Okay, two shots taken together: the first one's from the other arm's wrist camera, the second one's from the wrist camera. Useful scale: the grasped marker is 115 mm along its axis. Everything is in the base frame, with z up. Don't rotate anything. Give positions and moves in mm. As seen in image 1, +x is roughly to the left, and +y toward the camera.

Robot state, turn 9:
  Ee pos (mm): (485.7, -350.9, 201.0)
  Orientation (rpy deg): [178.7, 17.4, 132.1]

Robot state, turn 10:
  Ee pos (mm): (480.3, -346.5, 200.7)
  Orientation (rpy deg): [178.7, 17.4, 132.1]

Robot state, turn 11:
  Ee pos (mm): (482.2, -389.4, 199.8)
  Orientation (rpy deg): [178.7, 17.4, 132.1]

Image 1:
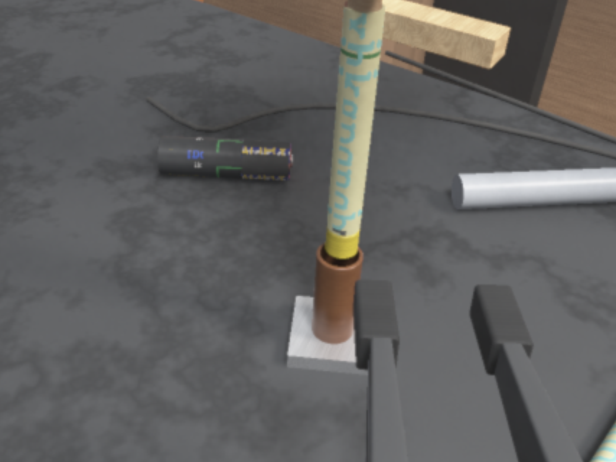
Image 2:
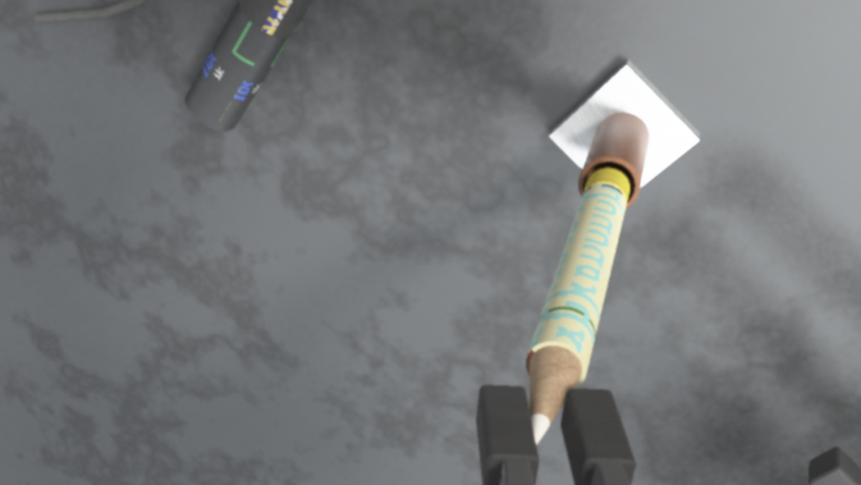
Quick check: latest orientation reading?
[178.7, 17.4, 132.1]

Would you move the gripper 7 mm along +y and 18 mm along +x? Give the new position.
(500.2, -382.4, 199.8)

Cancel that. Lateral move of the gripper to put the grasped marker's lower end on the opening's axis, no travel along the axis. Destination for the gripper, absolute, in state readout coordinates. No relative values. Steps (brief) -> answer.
Now at (482.2, -389.4, 199.8)
Move by (0.3, 0.3, 0.0)
x: 482.2 + 0.3 = 482.5
y: -389.4 + 0.3 = -389.1
z: 199.8 + 0.0 = 199.8
Final answer: (482.5, -389.1, 199.8)
